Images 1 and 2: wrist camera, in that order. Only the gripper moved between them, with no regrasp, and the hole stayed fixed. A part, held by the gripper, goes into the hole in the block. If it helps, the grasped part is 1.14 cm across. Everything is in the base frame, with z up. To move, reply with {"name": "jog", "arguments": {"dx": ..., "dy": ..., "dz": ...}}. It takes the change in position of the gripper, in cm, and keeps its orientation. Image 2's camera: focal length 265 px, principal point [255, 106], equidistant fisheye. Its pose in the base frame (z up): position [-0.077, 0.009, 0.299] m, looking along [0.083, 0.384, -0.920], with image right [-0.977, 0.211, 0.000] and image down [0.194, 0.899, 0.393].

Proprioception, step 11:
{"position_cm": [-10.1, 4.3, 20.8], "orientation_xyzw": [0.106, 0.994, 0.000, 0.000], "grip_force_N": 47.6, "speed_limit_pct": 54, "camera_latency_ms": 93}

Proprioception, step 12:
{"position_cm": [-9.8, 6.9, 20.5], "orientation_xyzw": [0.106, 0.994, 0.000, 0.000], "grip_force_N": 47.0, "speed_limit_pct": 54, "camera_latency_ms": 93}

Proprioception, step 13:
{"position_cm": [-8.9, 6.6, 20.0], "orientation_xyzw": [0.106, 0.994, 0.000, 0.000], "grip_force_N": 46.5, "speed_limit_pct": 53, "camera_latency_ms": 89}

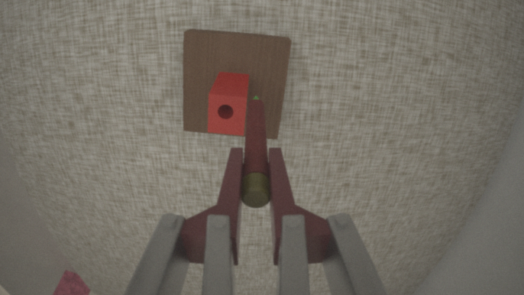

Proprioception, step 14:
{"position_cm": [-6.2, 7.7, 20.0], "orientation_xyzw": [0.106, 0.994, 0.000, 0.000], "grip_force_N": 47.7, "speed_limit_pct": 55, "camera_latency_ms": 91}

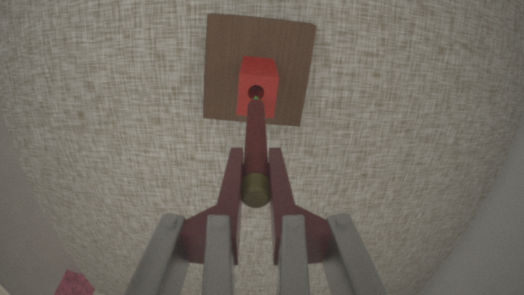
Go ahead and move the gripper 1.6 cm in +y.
{"name": "jog", "arguments": {"dx": 0.0, "dy": 1.6, "dz": 0.0}}
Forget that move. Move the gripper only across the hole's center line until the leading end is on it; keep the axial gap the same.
{"name": "jog", "arguments": {"dx": 0.0, "dy": 0.0, "dz": 0.0}}
